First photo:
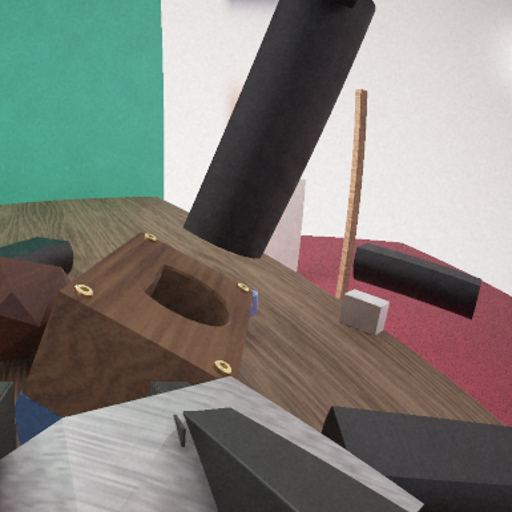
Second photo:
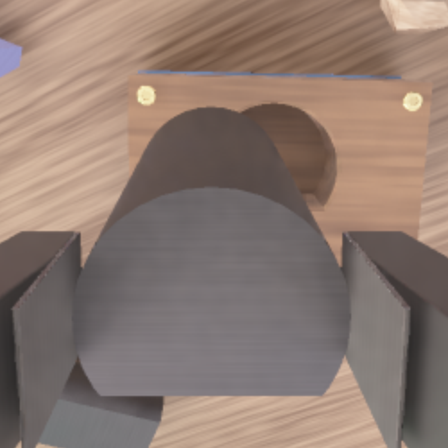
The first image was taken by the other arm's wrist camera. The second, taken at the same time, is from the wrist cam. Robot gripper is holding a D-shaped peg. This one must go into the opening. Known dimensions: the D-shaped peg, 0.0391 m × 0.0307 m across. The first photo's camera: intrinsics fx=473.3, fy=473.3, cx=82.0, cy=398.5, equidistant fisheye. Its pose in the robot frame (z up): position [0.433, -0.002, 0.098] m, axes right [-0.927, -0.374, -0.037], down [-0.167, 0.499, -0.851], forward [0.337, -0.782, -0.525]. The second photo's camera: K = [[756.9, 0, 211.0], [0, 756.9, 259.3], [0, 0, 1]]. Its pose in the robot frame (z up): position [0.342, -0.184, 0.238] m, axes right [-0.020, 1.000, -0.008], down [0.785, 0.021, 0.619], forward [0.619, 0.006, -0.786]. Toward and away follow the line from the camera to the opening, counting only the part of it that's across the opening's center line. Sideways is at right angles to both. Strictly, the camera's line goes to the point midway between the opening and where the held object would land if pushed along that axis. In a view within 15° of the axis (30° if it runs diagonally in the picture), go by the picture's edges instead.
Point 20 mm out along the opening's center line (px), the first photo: (207, 244)
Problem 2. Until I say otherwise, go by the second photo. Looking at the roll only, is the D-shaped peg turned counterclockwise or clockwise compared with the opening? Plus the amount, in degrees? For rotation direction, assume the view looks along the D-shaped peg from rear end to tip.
1.2 degrees counterclockwise
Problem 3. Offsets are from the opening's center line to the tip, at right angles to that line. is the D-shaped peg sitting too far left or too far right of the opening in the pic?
too far left
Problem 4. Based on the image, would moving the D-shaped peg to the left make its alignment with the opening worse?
Yes
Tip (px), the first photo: (216, 232)
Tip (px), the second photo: (211, 179)
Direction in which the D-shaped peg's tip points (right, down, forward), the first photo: [-0.30, 0.73, 0.61]
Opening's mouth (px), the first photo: (183, 291)
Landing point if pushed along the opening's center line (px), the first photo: (192, 278)
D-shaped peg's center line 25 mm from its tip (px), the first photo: (242, 174)
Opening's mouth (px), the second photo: (272, 170)
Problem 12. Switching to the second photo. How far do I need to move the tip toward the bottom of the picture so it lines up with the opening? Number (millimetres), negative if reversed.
1
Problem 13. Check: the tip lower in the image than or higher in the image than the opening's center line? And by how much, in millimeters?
1 mm higher
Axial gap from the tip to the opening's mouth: 21 mm
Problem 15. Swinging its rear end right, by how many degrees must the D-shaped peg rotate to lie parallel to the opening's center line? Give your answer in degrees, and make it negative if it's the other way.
-0.1
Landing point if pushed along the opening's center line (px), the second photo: (211, 168)
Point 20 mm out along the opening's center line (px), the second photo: (278, 180)
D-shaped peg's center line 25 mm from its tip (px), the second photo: (211, 199)
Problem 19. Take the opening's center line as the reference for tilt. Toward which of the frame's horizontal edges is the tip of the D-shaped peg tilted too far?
Toward the top edge
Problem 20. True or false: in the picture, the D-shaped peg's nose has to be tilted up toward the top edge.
False
